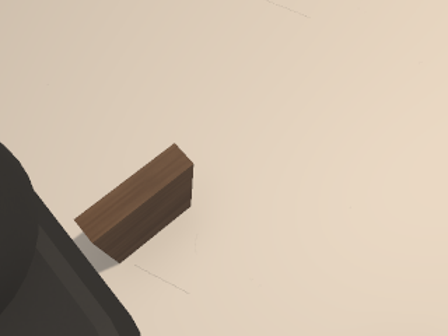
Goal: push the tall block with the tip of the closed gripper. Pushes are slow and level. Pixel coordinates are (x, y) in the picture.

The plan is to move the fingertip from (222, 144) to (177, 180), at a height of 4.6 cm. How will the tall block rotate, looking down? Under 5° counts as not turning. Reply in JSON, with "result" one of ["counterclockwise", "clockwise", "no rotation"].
{"result": "no rotation"}
